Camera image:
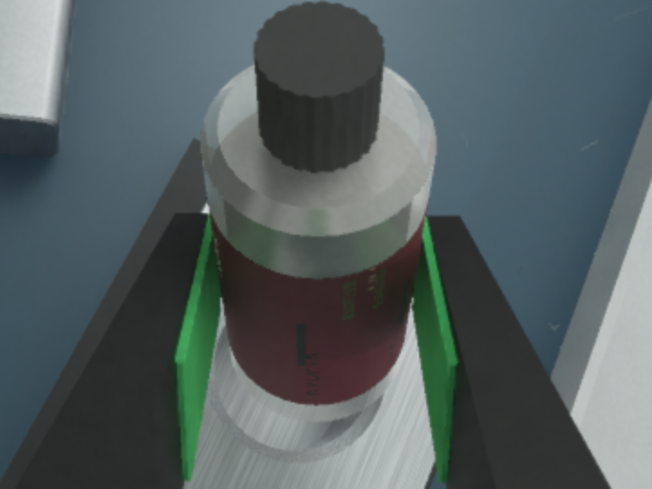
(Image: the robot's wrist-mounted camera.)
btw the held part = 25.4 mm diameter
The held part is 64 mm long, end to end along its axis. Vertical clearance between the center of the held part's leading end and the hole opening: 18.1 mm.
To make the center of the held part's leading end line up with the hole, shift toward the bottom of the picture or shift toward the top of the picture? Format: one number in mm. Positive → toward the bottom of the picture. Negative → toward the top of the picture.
0.3

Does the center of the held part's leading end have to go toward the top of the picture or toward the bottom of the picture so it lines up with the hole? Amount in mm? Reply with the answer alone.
down, 0.3 mm

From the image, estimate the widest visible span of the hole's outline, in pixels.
166 px

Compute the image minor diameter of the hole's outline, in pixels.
159 px

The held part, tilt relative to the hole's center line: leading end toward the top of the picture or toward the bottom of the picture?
down

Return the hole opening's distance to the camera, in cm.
16.8 cm

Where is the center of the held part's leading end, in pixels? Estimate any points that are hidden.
(316, 345)

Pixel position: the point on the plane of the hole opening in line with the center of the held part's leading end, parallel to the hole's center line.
(290, 362)

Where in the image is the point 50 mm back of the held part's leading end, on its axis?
(318, 138)

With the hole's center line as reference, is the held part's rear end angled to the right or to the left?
left

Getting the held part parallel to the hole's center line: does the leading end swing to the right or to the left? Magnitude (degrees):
left, 13°

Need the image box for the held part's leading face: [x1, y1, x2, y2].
[244, 282, 388, 413]

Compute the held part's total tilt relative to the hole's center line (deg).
21°
